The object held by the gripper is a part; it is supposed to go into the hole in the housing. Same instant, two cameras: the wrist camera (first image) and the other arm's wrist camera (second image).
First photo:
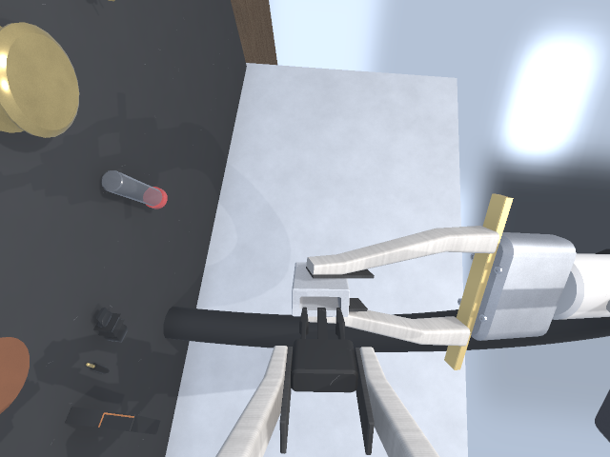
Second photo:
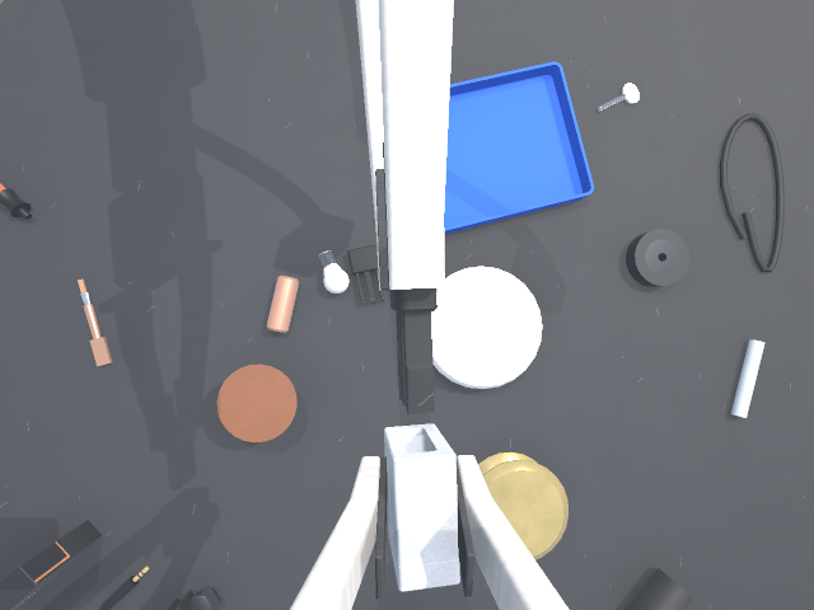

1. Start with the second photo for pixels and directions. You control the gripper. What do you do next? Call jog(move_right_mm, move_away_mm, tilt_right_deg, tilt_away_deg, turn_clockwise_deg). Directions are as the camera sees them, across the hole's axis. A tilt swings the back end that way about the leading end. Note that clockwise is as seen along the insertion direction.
jog(-0.2, 0.2, 0, 0, 0)
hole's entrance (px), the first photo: (320, 303)
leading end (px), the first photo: (321, 313)
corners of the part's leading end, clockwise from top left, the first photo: (302, 306), (340, 307), (340, 320), (302, 319)
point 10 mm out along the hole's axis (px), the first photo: (320, 313)
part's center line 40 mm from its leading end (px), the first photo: (323, 369)
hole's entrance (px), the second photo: (416, 439)
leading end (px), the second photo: (415, 404)
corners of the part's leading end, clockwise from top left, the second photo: (399, 398), (423, 396), (435, 412), (407, 414)
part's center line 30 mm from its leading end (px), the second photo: (411, 299)
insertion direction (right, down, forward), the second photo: [0.04, 1.00, 0.05]
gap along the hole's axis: 10.2 mm
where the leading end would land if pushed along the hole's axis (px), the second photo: (417, 439)
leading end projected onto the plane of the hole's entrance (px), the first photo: (321, 303)
